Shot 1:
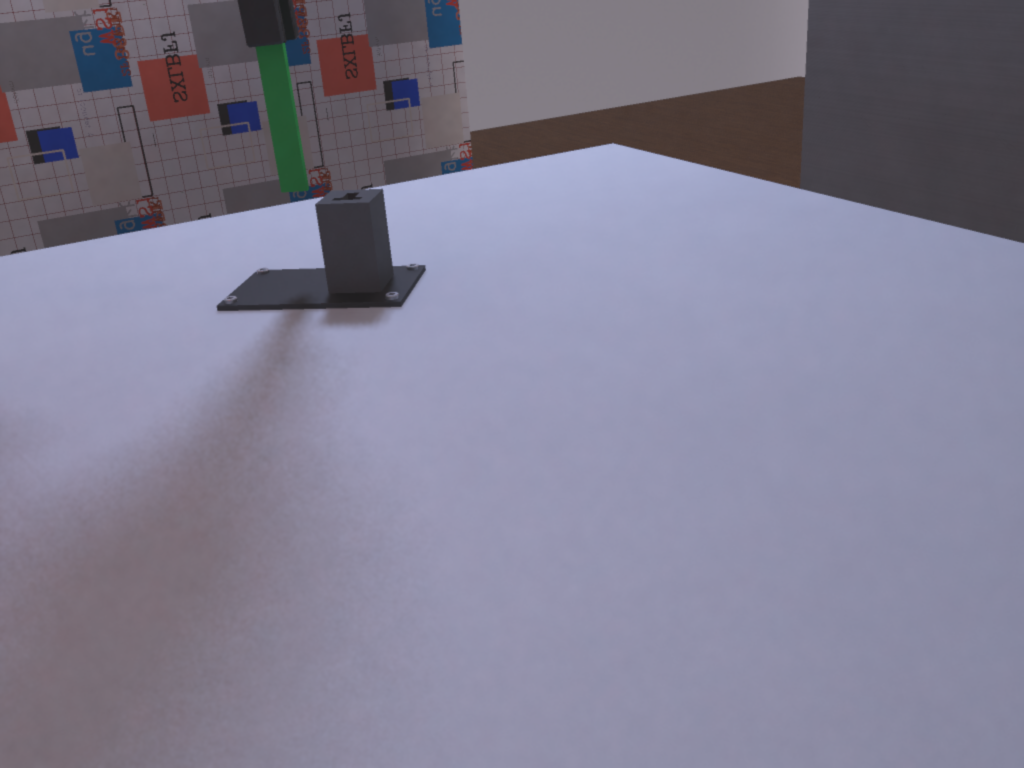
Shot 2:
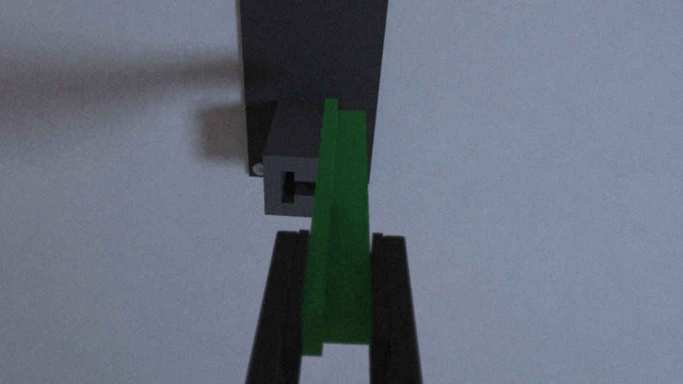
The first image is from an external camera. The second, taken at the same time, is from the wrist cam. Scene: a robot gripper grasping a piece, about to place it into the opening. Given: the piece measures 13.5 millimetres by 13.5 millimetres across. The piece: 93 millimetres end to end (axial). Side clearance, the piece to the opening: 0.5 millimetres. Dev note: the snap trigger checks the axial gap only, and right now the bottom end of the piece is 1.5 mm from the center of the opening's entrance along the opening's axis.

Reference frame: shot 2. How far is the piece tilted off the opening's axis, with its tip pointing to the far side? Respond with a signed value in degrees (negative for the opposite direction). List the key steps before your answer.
Tip at (345, 117)
50 mm back along its center line: (341, 204)
If it were straight, that would be at (340, 206)
The difference has a component of 2.0 px to the near side
At about 3.1 px/mm, that's 2.0 / 3.1 = 0.6 mm
Its tail end leans asin(0.6 / 50) = 1° that way, so its tip points to the far side
Final answer: 1
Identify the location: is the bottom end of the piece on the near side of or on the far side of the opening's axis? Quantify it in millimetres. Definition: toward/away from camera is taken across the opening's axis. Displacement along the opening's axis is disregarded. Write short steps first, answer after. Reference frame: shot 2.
Shot 2: tip at (345, 117), opening at (300, 188)
Shot 1: tip at (298, 188), opening at (349, 196)
Let g be the gap along the axis, d the offset away from shot 2's camera, and s the offset to the right in shot 2
s ≈ 13.0 mm
In shot 2 it looks -26.0 mm out along the axis: 0.58 g + 0.81 d - 0.05 s = -26.0
In shot 1 it looks 6.7 mm out along the axis: 0.98 g - 0.08 d + 0.21 s = 6.7
Solving: g = 1.4 mm, d = -32.3 mm
Final answer: near side, 32.3 mm
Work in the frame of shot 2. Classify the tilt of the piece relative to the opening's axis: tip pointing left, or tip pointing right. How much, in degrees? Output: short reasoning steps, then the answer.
Tip at (345, 117)
50 mm back along its center line: (341, 204)
If it were straight, that would be at (340, 206)
The difference has a component of 0.8 px right
At about 3.86 px/mm, that's 0.8 / 3.86 = 0.2 mm
Its tail end leans asin(0.2 / 50) = 0° that way
Final answer: 0 degrees
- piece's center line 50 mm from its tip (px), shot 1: (280, 87)
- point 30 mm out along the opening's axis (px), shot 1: (341, 134)
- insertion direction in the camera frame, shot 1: [0.07, 0.91, 0.41]
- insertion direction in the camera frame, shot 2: [0.03, -0.58, 0.82]
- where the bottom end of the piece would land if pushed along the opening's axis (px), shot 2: (345, 115)
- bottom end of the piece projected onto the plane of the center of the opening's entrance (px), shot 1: (298, 191)
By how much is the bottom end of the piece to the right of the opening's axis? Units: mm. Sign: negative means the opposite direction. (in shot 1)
-24.7
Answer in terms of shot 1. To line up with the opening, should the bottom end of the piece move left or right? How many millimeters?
right, 24.7 mm
